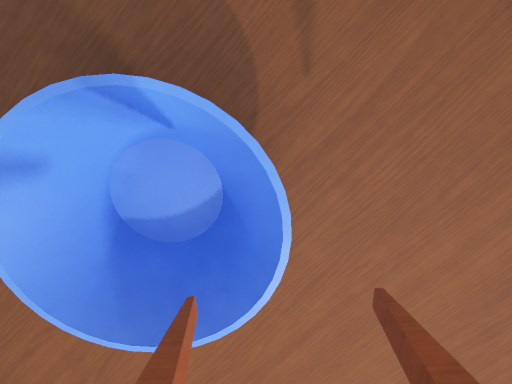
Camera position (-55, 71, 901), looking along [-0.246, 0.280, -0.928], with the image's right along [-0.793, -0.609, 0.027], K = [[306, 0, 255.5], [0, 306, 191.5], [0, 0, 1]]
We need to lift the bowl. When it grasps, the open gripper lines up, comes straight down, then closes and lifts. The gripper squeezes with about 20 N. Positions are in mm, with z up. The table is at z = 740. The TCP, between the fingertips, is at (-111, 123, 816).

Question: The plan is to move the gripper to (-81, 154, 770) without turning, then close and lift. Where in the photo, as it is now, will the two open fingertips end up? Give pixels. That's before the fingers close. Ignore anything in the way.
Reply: (123, 250) and (250, 244)

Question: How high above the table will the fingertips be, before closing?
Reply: 30 mm

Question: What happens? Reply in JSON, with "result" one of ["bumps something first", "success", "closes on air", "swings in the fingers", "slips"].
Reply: {"result": "bumps something first"}

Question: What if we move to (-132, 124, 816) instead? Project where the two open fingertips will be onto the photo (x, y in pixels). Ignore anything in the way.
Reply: (243, 333) and (411, 325)

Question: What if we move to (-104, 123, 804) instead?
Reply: (186, 274) and (349, 266)

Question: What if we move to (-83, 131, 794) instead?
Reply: (135, 244) and (290, 237)

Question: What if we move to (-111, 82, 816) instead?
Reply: (269, 219) and (467, 211)

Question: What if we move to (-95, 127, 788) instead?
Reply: (169, 246) and (315, 239)

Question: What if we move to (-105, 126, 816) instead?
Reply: (176, 301) and (354, 293)
